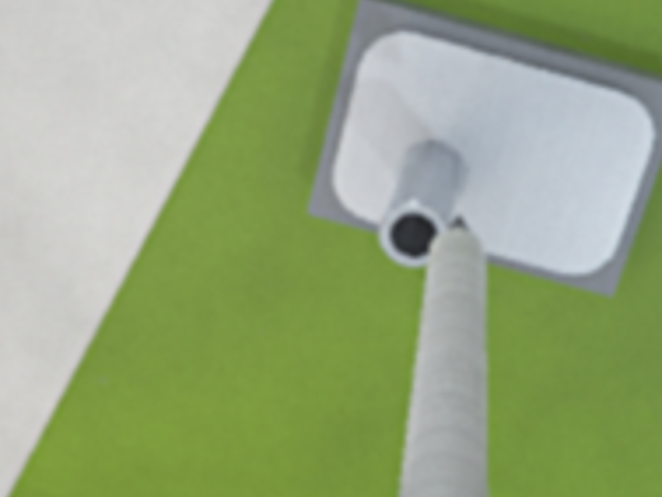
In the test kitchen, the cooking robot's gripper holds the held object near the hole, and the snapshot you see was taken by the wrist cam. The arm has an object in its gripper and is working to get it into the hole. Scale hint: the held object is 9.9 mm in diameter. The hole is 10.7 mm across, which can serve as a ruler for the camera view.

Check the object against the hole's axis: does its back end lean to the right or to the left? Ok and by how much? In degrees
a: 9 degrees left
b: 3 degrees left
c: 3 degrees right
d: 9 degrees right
c
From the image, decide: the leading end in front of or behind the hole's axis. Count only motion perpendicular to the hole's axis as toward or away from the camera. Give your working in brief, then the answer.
Leading end at (459, 217), hole at (413, 235)
Gap along the axis ≈ 7.2 mm
Pushed straight in, it lands at (461, 203)
Its miss has a component of 41.4 px toward the viewer
Scale that way ≈ 4.4 px/mm
Offset = 41.4 / 4.4 = 9.4 mm
Answer: In front
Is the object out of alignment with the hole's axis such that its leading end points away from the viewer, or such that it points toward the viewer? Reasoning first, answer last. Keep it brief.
If it were straight, the object would be seen about 23° from end-on
It's seen about 26° from end-on
Its back end leans 26 - 23 = 3° away from the viewer, so its leading end points toward the viewer
Answer: Toward
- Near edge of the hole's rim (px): (419, 212)
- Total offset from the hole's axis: 12.6 mm
